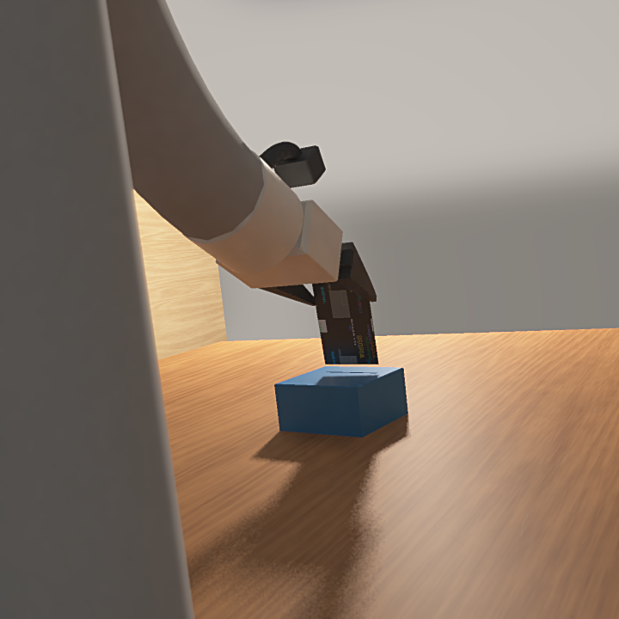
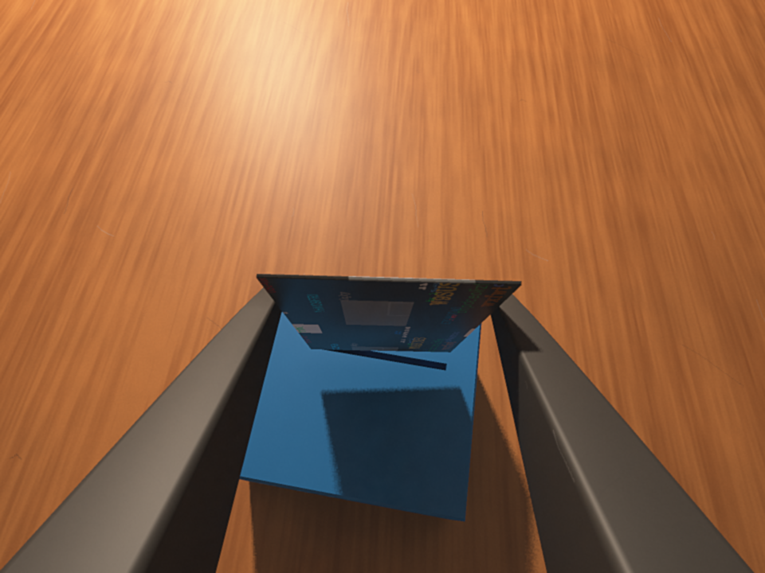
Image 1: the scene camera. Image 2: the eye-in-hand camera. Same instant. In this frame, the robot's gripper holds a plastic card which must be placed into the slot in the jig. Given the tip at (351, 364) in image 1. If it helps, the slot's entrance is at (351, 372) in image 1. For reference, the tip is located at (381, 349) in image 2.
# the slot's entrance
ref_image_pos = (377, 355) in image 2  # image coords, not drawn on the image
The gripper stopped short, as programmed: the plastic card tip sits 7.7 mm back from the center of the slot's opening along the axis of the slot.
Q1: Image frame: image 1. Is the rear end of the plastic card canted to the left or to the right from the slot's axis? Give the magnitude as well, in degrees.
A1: Left, 3 degrees
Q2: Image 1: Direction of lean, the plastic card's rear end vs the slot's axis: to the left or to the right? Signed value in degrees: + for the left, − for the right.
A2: 3
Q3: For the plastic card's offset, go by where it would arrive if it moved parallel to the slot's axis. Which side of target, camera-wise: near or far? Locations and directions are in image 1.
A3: Near.
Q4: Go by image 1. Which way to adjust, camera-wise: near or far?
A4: Far.
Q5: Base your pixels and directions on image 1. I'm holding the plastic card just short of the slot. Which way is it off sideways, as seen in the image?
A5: Right.
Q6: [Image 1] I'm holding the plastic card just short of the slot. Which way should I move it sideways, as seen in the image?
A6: Left.
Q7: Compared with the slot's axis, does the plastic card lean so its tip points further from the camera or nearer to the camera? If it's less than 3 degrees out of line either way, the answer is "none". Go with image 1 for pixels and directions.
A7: Further
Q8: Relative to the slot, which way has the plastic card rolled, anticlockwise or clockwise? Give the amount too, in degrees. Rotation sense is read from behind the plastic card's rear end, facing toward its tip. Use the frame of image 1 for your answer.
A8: Anticlockwise, 9 degrees
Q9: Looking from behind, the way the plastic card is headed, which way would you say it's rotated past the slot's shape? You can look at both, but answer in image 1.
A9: Counterclockwise.
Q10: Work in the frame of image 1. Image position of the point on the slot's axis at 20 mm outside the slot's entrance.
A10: (348, 351)
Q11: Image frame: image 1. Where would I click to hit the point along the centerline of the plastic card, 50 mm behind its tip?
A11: (343, 312)
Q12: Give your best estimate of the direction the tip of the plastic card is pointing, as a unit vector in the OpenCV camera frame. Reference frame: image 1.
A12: [0.16, 0.96, 0.25]
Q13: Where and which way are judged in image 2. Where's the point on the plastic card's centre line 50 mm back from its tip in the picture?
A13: (385, 320)
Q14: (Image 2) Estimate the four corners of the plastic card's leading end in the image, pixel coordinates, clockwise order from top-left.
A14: (314, 347), (446, 350), (446, 352), (314, 349)
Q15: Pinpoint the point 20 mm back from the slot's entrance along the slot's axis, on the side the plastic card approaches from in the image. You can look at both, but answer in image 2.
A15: (377, 338)
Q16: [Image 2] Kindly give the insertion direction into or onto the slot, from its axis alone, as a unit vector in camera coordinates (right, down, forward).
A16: [-0.02, 0.45, 0.89]
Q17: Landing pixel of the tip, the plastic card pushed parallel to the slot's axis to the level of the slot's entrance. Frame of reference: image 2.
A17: (381, 355)
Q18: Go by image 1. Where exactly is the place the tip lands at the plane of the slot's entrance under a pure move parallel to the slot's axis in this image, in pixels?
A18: (352, 372)
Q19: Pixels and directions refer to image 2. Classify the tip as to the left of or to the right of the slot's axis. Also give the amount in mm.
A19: Right, 1 mm
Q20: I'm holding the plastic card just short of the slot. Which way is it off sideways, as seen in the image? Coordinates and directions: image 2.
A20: Right.
